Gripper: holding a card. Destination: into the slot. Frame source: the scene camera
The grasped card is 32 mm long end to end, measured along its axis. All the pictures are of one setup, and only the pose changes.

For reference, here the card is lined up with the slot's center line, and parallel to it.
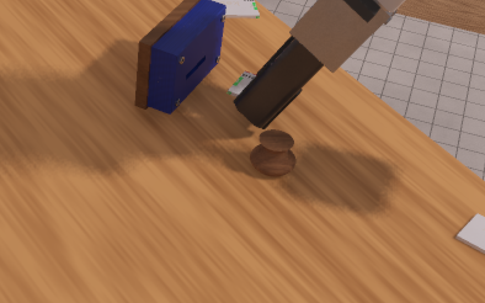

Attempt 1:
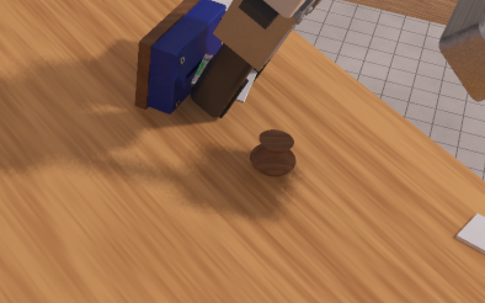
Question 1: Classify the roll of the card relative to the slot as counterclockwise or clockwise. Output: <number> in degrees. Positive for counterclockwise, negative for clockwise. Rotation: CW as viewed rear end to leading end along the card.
17
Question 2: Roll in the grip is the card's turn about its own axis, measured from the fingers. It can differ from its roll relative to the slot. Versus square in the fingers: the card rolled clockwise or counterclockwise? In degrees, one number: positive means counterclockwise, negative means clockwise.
5
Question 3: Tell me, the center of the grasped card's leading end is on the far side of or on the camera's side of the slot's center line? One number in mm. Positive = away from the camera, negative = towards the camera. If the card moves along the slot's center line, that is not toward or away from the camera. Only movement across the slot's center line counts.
0.1
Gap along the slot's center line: 1.5 mm

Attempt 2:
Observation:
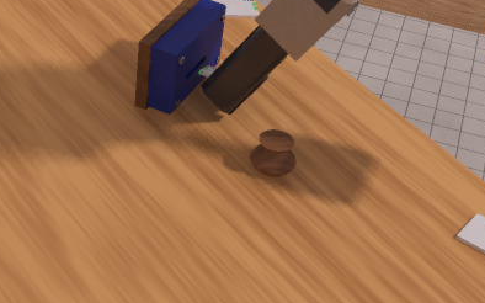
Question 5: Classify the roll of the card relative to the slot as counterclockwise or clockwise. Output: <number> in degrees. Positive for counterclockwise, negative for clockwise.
-24
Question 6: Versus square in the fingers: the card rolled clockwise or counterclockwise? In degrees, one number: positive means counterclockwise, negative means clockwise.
-25
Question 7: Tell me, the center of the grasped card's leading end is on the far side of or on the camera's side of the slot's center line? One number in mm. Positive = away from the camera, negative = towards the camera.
-0.4
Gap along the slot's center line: 4.6 mm

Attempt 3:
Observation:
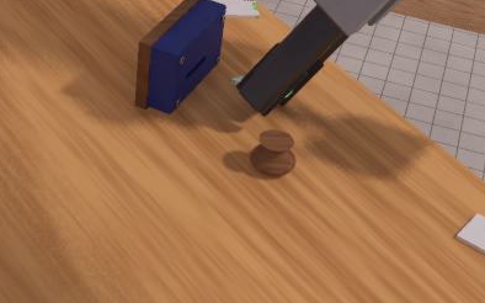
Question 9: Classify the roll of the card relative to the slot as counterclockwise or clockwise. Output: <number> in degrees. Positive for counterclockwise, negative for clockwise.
-25
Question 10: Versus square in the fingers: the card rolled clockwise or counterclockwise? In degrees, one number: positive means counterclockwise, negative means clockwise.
-5
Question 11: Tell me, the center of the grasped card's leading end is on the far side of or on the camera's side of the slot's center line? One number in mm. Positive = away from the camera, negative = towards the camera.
2.1
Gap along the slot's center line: 23.8 mm

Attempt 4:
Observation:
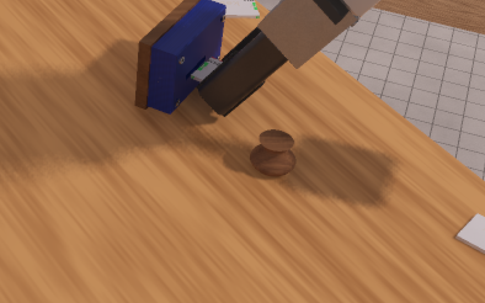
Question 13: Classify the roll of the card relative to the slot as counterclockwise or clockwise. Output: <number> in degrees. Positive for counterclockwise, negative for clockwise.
0
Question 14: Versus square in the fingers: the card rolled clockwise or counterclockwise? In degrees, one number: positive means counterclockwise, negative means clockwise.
0
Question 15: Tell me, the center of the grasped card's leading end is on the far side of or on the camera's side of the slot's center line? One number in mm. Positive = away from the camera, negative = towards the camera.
2.2
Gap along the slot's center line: 2.2 mm

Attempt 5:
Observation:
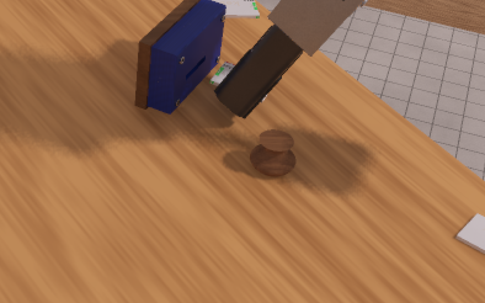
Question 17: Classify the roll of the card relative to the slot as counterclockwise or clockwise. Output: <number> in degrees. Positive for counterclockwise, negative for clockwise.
-2
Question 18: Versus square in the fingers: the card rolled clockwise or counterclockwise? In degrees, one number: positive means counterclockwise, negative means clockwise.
0
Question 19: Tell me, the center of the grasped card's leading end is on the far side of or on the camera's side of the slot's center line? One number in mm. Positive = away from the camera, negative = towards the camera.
1.6
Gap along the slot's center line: 12.7 mm

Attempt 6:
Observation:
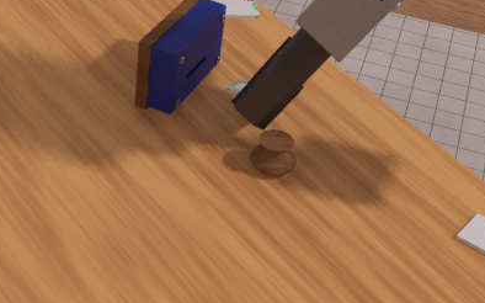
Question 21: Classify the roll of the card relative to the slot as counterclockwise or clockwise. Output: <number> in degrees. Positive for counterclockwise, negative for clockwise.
-19
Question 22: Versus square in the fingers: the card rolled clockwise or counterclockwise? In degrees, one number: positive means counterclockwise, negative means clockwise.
-12
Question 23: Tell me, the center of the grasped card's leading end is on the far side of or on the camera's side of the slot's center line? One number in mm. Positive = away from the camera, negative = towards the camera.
-10.2
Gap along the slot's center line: 26.9 mm

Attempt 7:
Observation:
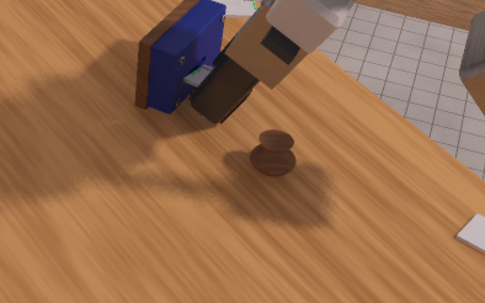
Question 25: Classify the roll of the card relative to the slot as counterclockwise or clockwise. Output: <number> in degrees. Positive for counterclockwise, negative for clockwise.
-6
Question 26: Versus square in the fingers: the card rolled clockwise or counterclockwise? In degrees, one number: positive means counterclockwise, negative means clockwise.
-21
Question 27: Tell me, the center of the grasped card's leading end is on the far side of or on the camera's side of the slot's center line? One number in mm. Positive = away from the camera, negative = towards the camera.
-4.1
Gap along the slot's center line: 1.2 mm
